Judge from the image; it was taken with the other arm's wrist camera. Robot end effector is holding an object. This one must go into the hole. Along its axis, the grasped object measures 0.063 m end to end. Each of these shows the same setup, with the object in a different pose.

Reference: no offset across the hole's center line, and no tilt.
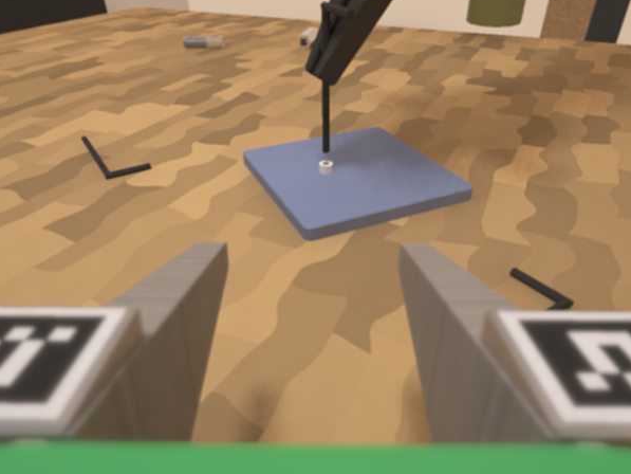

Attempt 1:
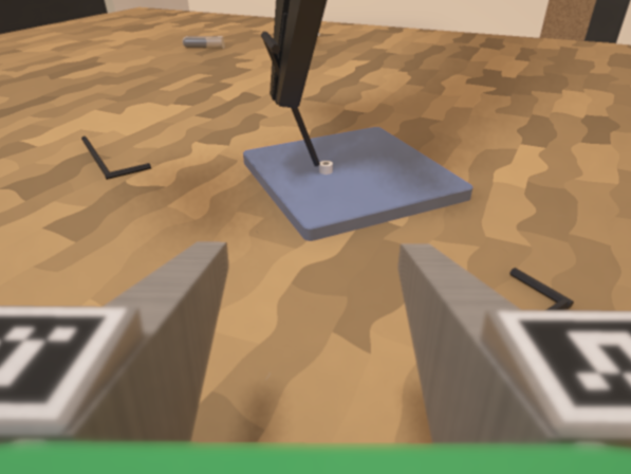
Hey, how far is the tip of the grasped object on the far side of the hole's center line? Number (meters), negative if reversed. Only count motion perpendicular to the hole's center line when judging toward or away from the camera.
-0.003
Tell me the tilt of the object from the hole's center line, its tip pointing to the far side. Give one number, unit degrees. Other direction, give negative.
+6
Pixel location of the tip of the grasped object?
(317, 165)
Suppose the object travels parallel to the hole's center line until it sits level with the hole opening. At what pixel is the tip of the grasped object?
(317, 166)
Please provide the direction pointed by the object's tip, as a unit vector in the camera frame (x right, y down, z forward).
[0.33, 0.69, 0.64]

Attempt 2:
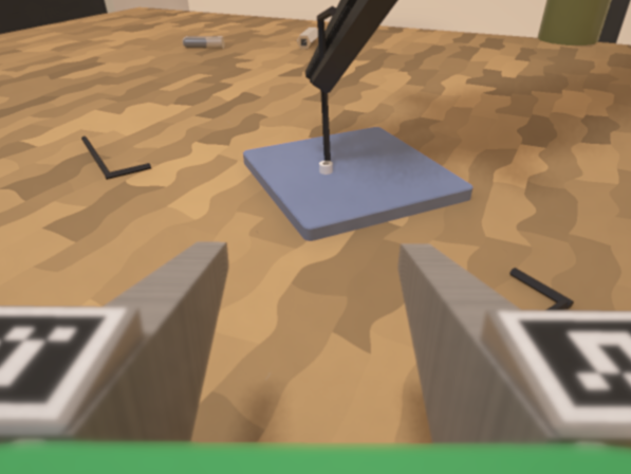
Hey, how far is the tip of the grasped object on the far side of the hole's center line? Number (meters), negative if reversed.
-0.001
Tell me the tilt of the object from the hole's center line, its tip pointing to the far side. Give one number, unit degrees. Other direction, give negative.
-15
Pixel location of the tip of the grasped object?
(327, 161)
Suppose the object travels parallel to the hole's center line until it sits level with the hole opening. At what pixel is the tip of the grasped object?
(327, 164)
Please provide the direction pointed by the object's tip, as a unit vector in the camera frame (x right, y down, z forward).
[0.05, 0.93, 0.37]
